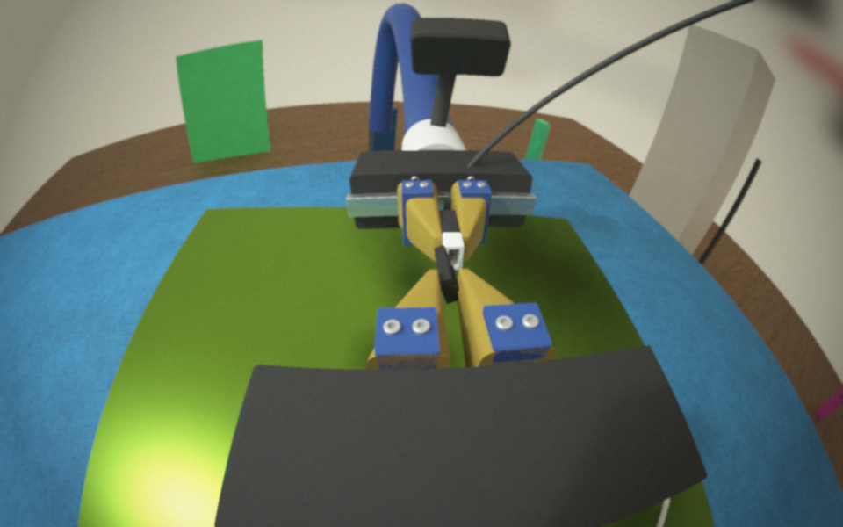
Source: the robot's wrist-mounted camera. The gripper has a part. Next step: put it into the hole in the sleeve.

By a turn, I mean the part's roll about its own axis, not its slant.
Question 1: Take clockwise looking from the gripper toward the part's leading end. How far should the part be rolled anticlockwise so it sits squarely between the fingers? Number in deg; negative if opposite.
-20

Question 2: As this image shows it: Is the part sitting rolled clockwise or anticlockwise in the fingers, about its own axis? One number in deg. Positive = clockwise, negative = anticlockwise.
-20

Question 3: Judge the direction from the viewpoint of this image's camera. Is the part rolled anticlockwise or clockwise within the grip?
Anticlockwise

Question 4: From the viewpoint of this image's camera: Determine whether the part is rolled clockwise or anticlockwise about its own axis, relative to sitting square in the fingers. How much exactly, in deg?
20 degrees anticlockwise
